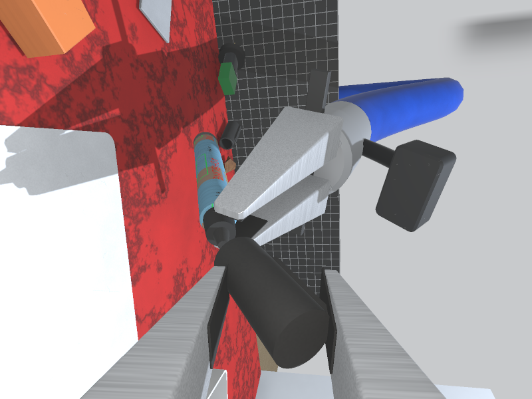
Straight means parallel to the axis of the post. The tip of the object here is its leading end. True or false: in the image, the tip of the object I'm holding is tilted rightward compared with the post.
False

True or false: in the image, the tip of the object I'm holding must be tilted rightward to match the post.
True

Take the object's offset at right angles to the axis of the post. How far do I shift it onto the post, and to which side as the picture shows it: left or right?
4.5 mm to the left

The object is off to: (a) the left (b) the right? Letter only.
b

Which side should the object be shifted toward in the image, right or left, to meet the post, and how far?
Left, 4.5 mm

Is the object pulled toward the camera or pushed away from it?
pulled

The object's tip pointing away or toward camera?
away

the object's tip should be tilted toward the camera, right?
yes
